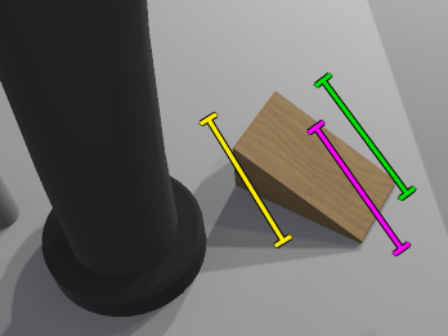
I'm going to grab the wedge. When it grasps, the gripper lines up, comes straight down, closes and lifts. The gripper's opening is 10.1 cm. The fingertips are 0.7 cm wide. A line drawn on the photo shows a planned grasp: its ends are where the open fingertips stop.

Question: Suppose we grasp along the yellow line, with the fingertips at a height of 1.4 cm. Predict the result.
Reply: It slips out as the fingers close.
